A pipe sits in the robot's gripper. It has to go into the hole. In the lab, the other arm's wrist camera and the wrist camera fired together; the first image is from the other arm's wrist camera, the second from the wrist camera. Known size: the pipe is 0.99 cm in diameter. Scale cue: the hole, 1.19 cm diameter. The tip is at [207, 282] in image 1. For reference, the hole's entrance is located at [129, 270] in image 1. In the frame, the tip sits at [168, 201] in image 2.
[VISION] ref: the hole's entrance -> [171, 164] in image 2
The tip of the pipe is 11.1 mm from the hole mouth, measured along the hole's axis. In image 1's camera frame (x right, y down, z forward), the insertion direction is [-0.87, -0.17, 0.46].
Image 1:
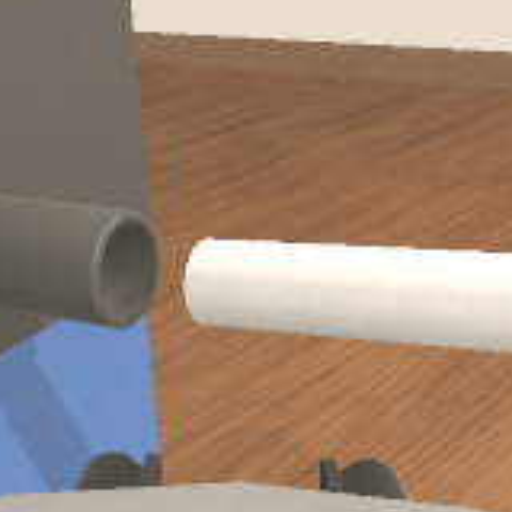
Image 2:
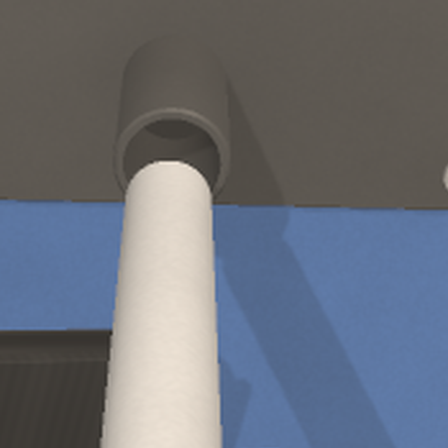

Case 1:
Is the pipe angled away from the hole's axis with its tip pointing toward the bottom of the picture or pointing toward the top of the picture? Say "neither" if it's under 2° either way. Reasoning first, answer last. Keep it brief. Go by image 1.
Tip at [207, 282]
30 mm back along its center line: [457, 299]
If it were straight, that would be at [457, 317]
The difference has a component of 18.0 px toward the top of the picture
At about 9.8 px/mm, that's 18.0 / 9.8 = 1.8 mm
Its back end leans asin(1.8 / 30) = 3° that way, so its tip points toward the bottom of the picture
Answer: down
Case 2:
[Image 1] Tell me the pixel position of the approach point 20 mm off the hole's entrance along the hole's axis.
[277, 291]
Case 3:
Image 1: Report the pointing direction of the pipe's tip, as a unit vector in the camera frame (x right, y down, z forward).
[-0.86, -0.11, 0.49]
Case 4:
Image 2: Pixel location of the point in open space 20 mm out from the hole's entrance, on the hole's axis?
[169, 234]
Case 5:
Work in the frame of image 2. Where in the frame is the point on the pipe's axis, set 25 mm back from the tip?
[166, 287]
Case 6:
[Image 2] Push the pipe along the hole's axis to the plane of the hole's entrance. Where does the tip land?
[169, 163]
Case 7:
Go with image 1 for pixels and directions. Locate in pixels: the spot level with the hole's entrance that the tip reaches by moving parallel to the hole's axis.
[127, 270]
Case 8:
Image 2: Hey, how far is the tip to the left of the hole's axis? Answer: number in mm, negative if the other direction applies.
0.3
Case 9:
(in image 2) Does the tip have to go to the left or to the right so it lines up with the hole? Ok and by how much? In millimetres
0.3 mm right
